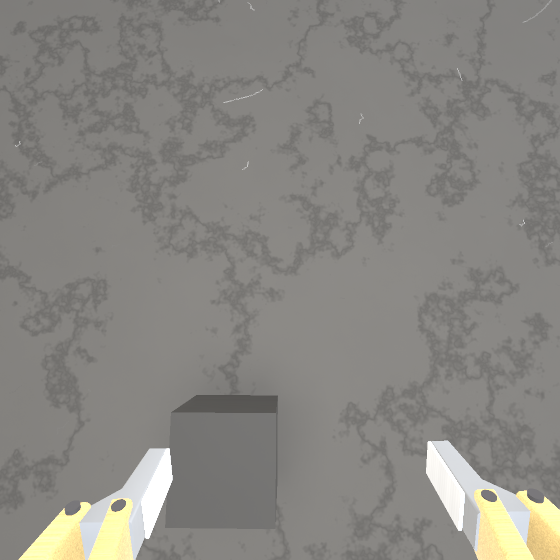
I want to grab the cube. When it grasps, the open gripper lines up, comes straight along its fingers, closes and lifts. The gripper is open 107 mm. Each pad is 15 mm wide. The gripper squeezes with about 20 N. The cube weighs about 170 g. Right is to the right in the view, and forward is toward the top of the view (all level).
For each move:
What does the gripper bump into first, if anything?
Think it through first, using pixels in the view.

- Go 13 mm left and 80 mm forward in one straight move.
Path of the gripper's tip: (298, 460) to (269, 272)
Height above the table: 98 mm to 98 mm
Nothing is in the way.
Answer: Nothing
